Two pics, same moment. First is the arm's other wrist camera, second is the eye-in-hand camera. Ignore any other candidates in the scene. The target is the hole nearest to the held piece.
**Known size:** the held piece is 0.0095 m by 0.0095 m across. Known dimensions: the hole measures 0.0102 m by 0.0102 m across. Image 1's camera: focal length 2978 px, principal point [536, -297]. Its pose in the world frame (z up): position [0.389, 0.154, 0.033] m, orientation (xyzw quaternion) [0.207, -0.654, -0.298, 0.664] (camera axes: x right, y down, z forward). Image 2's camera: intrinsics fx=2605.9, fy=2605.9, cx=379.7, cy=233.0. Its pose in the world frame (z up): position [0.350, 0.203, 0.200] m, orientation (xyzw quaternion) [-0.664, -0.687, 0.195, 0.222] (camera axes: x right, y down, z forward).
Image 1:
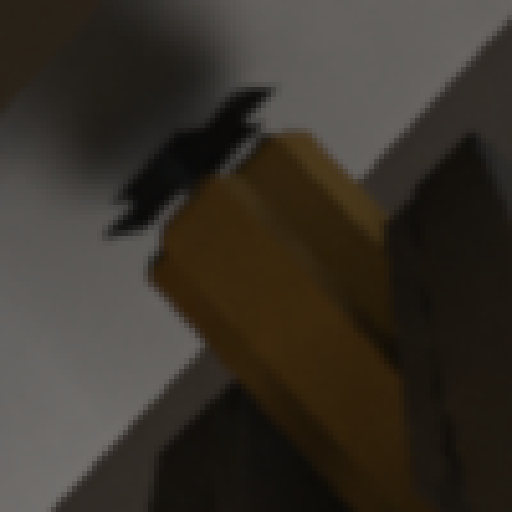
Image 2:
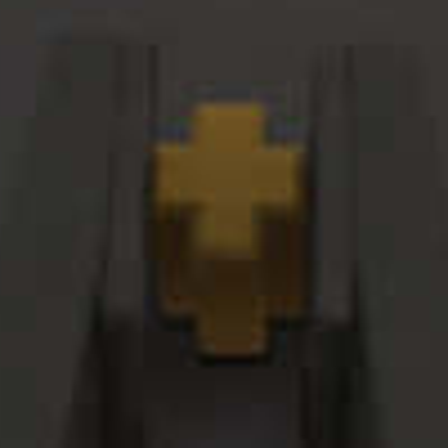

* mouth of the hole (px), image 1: [190, 161]
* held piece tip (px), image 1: [218, 193]
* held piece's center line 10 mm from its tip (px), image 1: [357, 345]
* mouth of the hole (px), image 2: [234, 295]
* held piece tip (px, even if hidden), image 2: [234, 289]
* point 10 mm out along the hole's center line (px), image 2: [234, 265]
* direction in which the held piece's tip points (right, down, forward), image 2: [-0.04, 0.25, 0.97]
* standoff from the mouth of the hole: 2 mm
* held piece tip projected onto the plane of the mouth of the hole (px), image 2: [234, 295]
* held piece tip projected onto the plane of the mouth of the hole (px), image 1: [190, 161]
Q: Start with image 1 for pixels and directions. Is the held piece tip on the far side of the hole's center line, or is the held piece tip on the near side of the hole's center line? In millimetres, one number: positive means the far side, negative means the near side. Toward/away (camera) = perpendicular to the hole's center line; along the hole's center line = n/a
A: 0
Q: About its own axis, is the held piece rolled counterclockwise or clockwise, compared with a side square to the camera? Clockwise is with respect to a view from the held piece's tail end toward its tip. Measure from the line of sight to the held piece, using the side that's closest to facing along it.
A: counterclockwise
